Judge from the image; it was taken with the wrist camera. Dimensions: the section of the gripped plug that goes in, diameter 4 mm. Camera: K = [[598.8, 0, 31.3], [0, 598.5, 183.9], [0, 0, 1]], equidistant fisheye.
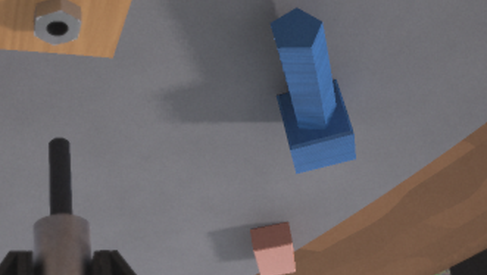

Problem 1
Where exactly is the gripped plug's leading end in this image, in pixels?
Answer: [59, 141]
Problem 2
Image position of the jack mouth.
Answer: [57, 28]
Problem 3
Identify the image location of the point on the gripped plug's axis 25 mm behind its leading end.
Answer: [62, 264]
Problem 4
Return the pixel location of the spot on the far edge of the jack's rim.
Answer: [57, 35]
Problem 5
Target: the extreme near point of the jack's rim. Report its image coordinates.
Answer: [57, 20]
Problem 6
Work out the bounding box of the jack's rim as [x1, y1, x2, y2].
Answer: [46, 20, 68, 35]
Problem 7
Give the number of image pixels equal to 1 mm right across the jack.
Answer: 4.7
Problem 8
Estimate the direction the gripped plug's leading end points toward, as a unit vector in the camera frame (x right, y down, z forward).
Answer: [0.00, -0.86, 0.51]
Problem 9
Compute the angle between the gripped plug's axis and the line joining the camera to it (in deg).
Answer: 55 degrees
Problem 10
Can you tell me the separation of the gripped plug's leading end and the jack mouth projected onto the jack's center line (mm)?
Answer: 26.8 mm
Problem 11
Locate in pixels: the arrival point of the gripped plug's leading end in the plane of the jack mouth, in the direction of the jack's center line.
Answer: [56, 36]
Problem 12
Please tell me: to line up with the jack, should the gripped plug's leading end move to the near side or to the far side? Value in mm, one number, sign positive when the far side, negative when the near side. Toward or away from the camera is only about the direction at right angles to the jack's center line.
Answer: -2.5
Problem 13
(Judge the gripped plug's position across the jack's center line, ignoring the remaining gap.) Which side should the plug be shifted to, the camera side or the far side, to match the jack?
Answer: The camera side, 2.5 mm.
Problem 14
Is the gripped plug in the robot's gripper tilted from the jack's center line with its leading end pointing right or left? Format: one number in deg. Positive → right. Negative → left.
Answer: 0
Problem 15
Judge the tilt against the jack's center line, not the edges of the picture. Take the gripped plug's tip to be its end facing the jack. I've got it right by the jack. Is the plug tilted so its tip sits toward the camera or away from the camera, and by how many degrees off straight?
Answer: Tip away from the camera, 2°
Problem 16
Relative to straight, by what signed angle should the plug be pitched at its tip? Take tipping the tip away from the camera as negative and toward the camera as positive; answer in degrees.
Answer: +2°
